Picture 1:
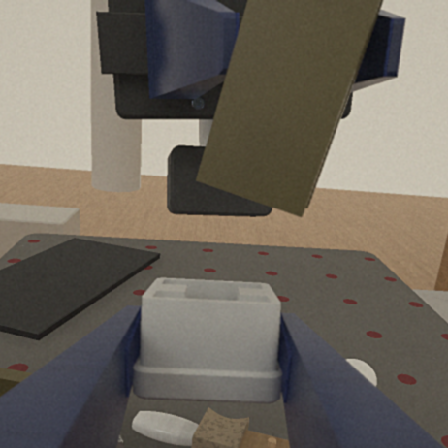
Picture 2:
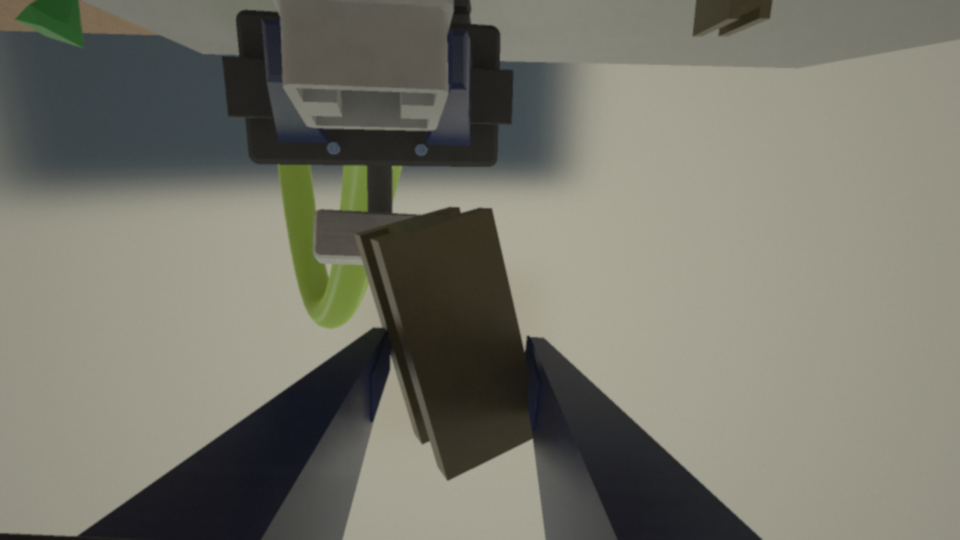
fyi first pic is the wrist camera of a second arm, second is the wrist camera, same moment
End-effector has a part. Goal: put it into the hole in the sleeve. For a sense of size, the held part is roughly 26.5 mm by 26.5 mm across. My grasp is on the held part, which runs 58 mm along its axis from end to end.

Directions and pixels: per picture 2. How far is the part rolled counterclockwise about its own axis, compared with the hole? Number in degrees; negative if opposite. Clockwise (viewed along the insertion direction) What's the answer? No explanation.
-13.1
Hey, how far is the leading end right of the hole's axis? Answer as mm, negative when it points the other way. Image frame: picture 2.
10.4
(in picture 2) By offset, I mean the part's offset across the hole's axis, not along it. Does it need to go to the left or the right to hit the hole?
left
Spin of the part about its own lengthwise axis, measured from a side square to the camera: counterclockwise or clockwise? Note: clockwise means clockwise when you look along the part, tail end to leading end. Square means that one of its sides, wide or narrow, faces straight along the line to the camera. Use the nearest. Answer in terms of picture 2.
Clockwise
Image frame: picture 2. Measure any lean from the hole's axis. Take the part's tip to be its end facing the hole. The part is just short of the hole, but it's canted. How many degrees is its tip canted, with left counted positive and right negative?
+13.8°
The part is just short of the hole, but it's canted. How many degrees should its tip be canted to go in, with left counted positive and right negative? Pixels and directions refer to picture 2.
-13.8°
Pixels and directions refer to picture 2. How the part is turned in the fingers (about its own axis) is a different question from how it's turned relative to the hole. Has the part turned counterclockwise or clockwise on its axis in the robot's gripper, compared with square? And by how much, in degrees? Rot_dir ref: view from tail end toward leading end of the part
Clockwise, 23.9 degrees
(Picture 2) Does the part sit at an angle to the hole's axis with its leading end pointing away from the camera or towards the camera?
Towards
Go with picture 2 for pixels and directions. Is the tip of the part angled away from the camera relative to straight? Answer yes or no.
no
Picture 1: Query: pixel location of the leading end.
x=257, y=194
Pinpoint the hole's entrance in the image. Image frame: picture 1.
x=212, y=289
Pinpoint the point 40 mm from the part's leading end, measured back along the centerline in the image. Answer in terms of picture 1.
x=310, y=32
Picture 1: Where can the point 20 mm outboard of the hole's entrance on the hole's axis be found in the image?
x=216, y=213
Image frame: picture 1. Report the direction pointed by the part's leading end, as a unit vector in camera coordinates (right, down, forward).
[-0.30, 0.91, 0.28]
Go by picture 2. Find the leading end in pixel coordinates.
x=418, y=221
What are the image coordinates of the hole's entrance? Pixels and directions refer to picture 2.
x=370, y=111
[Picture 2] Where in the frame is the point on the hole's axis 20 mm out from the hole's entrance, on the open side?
x=373, y=198
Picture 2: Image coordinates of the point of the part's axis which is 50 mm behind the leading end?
x=468, y=407
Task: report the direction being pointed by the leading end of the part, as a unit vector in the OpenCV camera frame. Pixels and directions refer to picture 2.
[-0.23, -0.94, -0.25]
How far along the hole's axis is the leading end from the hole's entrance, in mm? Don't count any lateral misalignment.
25.5 mm
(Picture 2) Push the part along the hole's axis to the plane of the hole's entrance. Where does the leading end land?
x=415, y=112
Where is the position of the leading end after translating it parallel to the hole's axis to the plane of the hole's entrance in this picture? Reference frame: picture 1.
x=251, y=291
